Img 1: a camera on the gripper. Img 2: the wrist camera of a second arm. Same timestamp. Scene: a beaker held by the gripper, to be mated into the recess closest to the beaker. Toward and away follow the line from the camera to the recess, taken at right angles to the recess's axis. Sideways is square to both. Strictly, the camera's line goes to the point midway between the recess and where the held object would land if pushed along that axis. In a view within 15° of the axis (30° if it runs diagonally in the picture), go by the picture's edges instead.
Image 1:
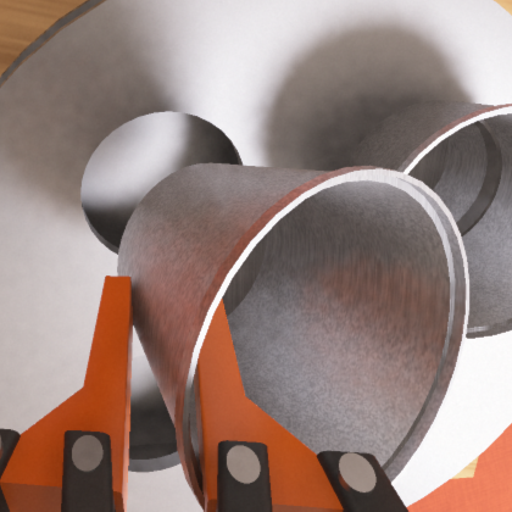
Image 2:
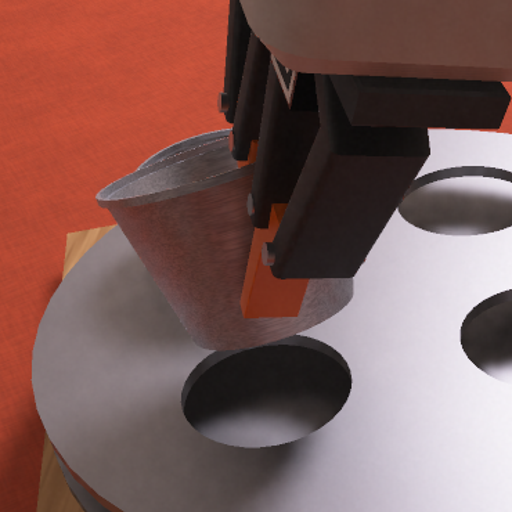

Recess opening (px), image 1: [164, 191]
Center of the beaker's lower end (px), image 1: [197, 250]
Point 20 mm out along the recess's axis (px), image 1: [182, 229]
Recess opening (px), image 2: [265, 386]
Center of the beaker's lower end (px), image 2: [273, 313]
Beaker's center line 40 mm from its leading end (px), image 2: [225, 166]
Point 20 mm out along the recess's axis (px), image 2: [254, 328]
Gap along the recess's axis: 20.8 mm
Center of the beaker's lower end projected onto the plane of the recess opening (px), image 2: [283, 373]
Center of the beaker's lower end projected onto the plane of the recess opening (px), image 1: [176, 207]
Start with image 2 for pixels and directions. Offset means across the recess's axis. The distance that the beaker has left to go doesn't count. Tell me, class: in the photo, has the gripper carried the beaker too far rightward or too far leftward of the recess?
It has carried it too far rightward.
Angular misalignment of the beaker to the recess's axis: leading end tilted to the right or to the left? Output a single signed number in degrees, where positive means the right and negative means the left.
8
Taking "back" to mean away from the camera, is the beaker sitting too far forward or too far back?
too far back
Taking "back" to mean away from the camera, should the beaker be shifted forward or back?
forward
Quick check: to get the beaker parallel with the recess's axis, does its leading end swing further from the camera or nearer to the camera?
Further
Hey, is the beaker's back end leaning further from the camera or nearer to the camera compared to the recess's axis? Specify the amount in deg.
Further, 18 deg
